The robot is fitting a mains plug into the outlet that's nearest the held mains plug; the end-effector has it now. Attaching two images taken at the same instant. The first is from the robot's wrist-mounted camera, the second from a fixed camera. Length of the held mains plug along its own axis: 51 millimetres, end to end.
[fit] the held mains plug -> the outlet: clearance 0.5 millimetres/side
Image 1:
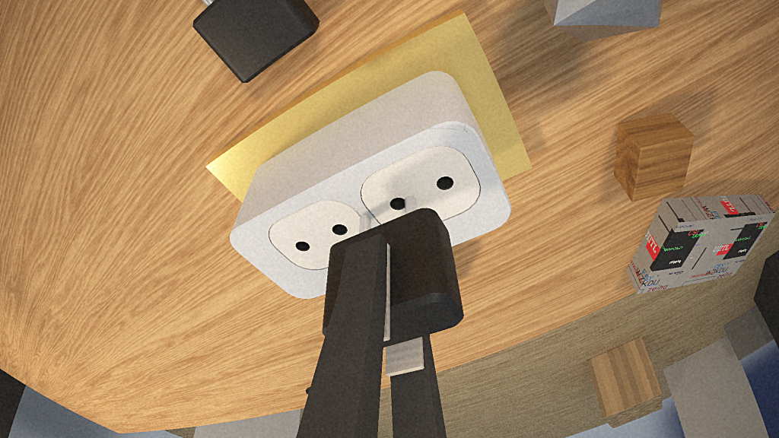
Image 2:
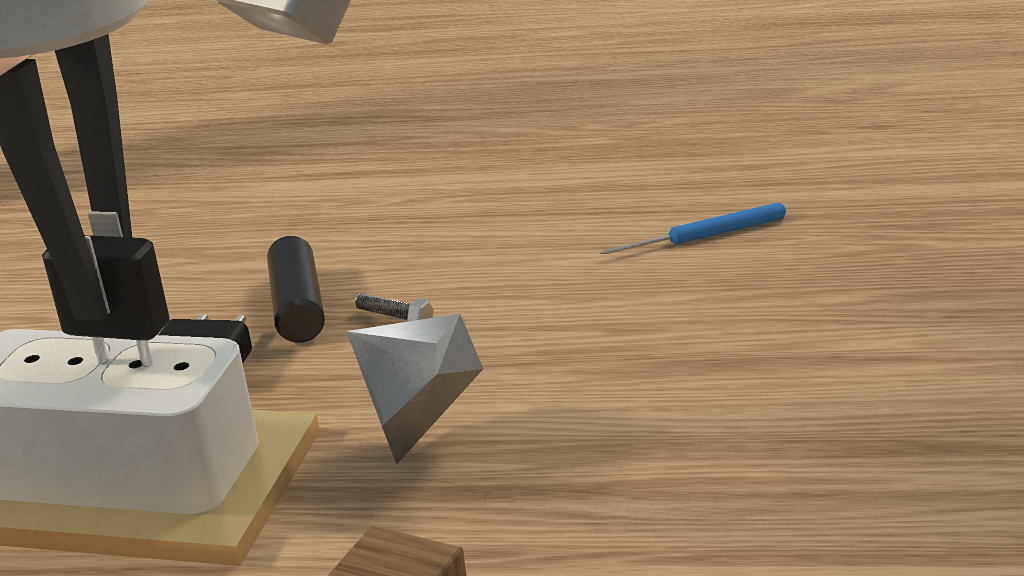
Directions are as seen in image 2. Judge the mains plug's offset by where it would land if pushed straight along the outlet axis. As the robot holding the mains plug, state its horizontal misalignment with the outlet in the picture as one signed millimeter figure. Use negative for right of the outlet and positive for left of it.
+11.9 mm
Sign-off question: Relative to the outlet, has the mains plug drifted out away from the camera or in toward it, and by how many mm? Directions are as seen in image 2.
Out away from the camera, 7.6 mm
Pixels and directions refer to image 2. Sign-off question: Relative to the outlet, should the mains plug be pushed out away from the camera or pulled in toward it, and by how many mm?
In toward the camera, 7.6 mm
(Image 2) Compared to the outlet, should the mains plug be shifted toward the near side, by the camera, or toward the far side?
Toward the near side, 7.6 mm.
